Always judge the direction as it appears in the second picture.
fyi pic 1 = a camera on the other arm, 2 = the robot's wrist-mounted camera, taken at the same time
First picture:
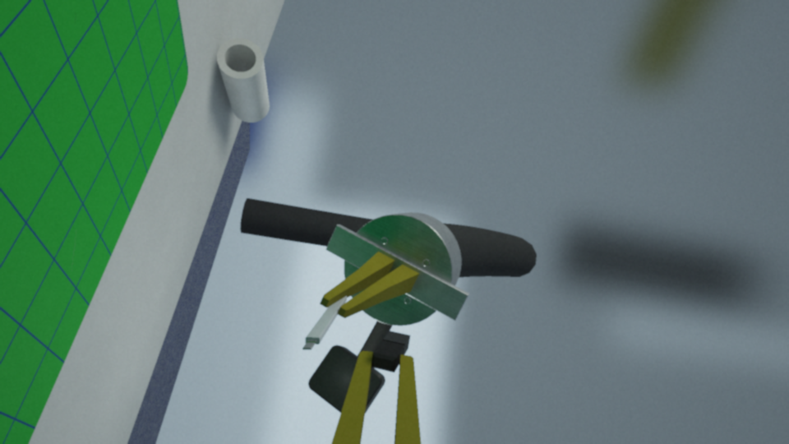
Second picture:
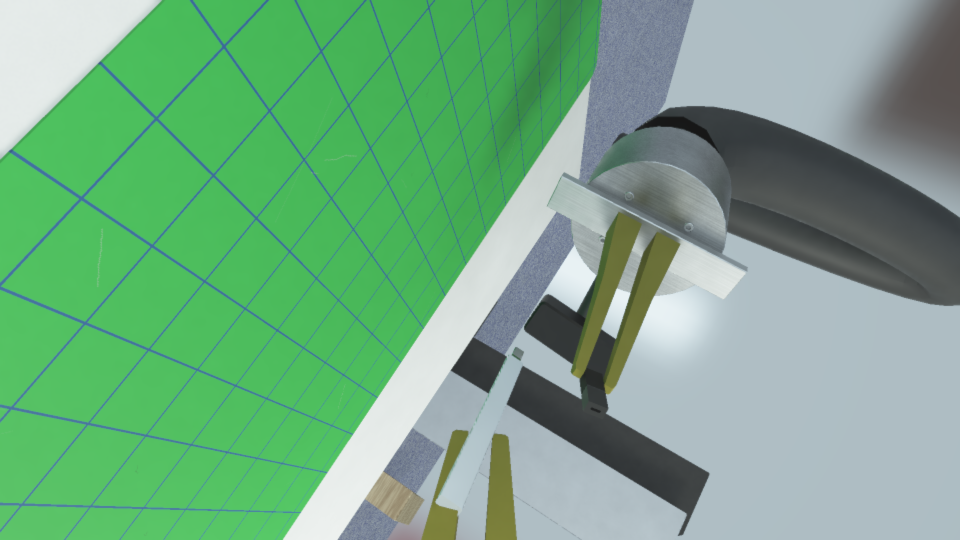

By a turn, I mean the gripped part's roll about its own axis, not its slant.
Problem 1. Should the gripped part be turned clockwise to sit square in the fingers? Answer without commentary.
No
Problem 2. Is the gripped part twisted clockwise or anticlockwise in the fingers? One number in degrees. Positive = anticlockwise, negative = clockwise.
-26
